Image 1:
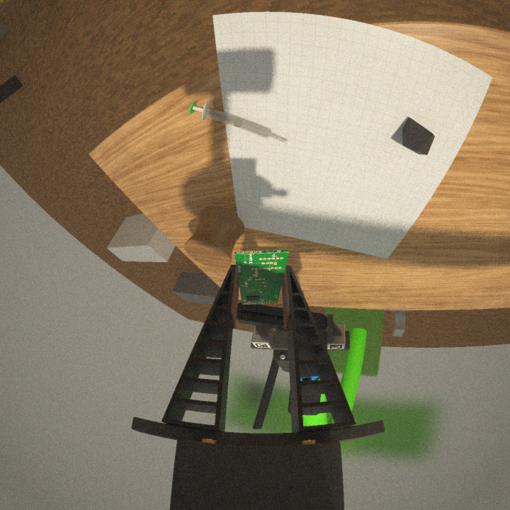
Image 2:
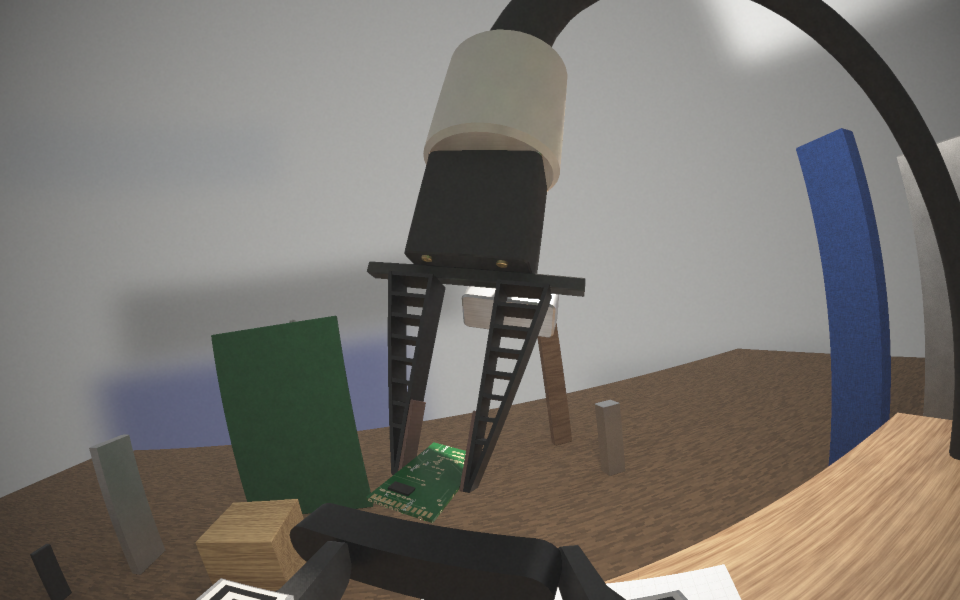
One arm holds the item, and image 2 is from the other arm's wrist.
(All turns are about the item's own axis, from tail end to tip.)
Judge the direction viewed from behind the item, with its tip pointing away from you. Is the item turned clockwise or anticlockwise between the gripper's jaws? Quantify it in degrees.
anticlockwise, 4°

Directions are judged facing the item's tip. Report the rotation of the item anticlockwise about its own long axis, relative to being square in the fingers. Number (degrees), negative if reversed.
-4

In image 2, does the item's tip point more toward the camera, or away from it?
toward
